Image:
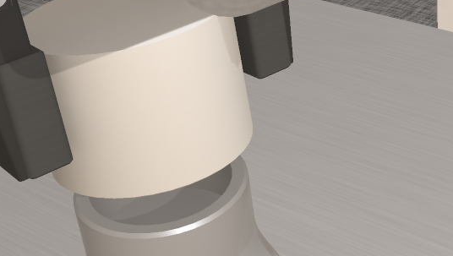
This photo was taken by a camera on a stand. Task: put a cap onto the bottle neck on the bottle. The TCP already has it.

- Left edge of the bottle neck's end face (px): (76, 198)
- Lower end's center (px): (153, 145)
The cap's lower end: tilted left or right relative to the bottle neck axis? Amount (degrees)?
Right, 2 deg
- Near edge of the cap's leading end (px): (162, 193)
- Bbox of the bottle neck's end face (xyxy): [76, 135, 244, 233]
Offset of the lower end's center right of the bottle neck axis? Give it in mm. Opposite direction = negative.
-0.1
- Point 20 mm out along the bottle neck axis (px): (144, 99)
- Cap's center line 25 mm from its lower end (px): (127, 33)
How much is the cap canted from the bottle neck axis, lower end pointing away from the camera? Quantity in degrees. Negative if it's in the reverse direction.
-5
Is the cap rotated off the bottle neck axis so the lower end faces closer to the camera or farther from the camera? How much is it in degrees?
Closer, 5 deg
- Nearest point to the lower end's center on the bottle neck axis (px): (153, 144)
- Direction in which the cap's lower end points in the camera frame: [0.12, 0.89, 0.43]
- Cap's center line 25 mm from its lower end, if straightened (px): (132, 37)
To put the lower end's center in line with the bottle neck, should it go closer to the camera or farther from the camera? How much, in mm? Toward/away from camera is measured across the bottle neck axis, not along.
Farther, 0.1 mm
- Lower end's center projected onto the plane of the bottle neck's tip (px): (160, 181)
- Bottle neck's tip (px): (160, 180)
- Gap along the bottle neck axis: 9.1 mm
